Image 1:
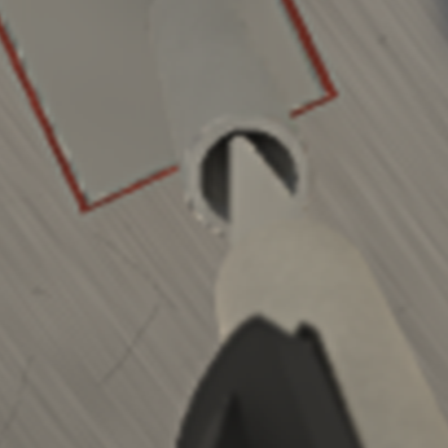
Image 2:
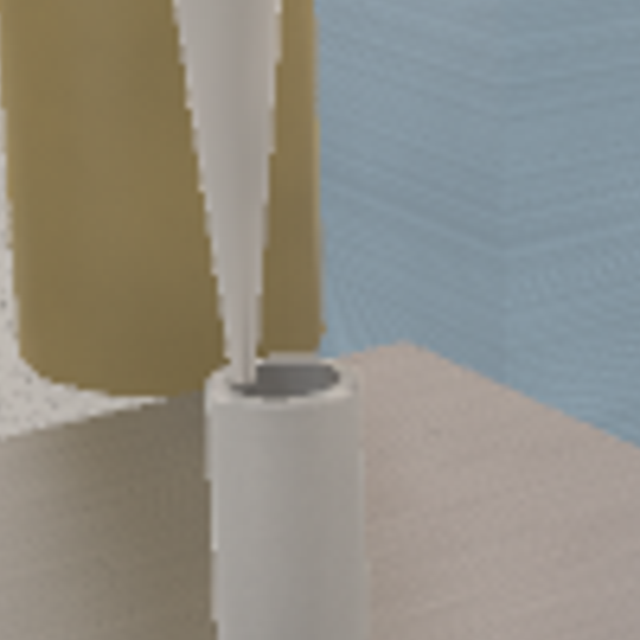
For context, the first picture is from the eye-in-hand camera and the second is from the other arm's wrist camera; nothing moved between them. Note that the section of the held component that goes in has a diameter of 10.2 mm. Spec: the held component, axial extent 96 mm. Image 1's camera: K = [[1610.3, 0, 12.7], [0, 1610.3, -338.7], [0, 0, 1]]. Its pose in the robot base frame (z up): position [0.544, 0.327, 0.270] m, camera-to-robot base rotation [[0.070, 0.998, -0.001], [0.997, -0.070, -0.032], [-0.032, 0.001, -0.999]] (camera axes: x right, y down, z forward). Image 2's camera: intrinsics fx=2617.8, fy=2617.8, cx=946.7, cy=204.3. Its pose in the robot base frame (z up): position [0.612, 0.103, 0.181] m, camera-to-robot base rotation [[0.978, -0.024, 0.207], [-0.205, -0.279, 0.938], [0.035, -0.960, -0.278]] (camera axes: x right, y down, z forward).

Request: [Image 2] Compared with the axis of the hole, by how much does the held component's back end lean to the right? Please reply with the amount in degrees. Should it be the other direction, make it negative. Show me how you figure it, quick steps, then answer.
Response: Tip at (243, 381)
30 mm back along its center line: (230, 69)
If it were straight, that would be at (230, 69)
The difference has a component of 0.0 px to the left
At about 11.45 px/mm, that's 0.0 / 11.45 = 0.0 mm
Its back end leans asin(0.0 / 30) = 0° that way
=> 0

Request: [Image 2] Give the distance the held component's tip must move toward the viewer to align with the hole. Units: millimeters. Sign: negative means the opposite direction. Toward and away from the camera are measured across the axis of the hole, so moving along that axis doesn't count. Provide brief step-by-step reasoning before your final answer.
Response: Image 2: tip at (243, 381), hole at (283, 379)
Image 1: tip at (239, 145), hole at (248, 177)
Let g be the gap along the axis, d the offset away from image 2's camera, and s the offset to the right in image 2
s ≈ -3.6 mm
In image 2 it looks 0.0 mm out along the axis: 0.94 g + 0.34 d = 0.0
In image 1 it looks 0.3 mm across the axis (right is positive): 0.98 d - 0.22 s = 0.3
Solving: g = 0.2 mm, d = -0.5 mm
=> -0.5
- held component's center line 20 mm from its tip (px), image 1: (262, 208)
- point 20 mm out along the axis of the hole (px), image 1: (271, 244)
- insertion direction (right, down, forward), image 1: [0.03, 0.00, 1.00]
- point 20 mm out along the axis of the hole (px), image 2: (275, 174)
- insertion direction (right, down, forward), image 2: [-0.04, 0.96, 0.28]
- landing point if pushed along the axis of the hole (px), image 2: (243, 383)
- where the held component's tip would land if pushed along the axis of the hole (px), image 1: (239, 145)
